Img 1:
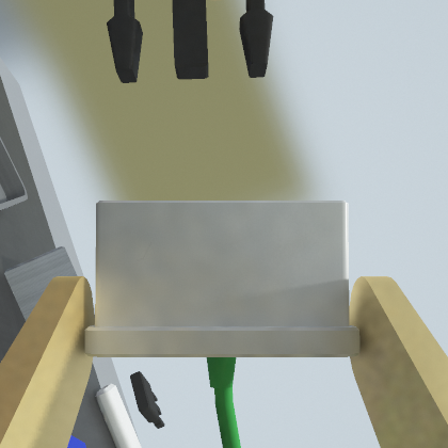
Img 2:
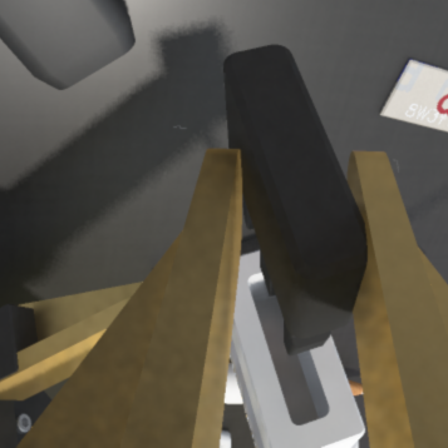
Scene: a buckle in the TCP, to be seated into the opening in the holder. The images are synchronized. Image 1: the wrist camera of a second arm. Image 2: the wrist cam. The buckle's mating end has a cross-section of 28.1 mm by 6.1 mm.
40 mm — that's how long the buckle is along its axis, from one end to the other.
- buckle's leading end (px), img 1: (192, 73)
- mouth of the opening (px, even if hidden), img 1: (221, 208)
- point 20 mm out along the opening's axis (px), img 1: (221, 92)
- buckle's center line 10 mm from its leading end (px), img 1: (190, 16)
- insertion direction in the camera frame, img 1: [0.00, 1.00, -0.05]
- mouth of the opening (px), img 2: (286, 342)
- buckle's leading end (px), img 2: (281, 277)
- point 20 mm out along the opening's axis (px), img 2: (292, 310)
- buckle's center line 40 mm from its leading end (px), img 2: (292, 144)
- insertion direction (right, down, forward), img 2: [-0.04, 0.53, 0.85]
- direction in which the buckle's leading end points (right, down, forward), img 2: [-0.03, 0.56, 0.83]
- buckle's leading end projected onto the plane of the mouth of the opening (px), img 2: (277, 318)
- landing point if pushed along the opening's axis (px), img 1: (192, 208)

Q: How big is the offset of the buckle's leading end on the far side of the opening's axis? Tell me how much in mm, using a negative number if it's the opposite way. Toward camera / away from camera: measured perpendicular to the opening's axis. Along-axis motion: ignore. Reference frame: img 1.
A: -0.2

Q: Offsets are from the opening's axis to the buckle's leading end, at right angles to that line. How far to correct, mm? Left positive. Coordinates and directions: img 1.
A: -5.0 mm

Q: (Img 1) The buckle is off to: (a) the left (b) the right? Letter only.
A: a

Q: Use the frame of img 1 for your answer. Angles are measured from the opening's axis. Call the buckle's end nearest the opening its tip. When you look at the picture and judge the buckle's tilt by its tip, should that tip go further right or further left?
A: The tip should go further left.

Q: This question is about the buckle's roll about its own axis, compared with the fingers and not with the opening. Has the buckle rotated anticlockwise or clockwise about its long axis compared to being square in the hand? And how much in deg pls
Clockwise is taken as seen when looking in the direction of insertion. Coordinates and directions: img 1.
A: anticlockwise, 19°

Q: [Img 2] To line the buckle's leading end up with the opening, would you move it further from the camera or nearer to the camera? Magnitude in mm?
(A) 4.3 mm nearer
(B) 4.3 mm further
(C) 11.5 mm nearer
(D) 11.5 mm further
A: A
